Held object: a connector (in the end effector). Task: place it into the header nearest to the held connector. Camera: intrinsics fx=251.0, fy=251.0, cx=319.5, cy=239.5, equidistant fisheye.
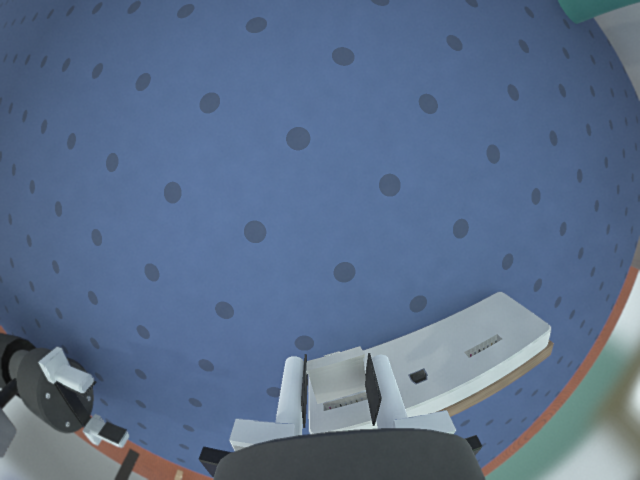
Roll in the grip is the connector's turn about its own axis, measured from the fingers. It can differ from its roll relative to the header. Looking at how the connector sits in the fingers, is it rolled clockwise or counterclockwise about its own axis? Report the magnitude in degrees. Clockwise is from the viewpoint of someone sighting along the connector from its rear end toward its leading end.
counterclockwise, 12°
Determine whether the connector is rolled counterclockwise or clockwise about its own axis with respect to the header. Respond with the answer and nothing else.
counterclockwise
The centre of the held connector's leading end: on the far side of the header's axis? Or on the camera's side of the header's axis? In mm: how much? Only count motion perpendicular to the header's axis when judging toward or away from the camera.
camera's side, 8 mm
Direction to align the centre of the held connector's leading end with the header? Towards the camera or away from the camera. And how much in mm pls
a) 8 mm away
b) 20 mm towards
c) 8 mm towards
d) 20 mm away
a
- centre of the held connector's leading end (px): [340, 393]
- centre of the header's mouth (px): [344, 401]
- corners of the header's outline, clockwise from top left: [323, 403], [365, 391], [367, 399], [323, 411]
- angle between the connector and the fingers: 90°
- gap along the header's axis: 17 mm
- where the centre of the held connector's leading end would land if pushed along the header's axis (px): [349, 411]
